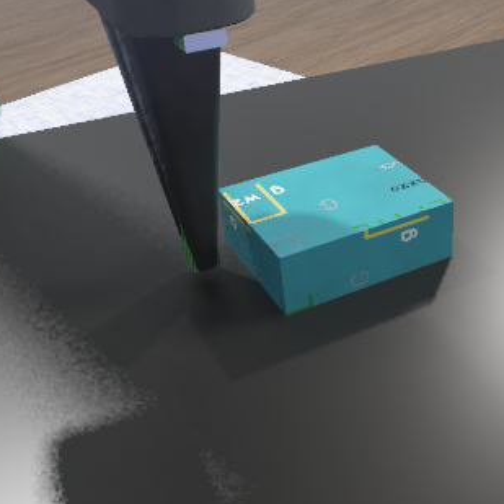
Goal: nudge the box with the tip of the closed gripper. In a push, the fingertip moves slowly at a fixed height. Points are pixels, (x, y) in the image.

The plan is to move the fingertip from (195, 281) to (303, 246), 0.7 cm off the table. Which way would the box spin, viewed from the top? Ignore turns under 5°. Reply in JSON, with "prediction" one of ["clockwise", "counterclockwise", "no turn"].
{"prediction": "no turn"}
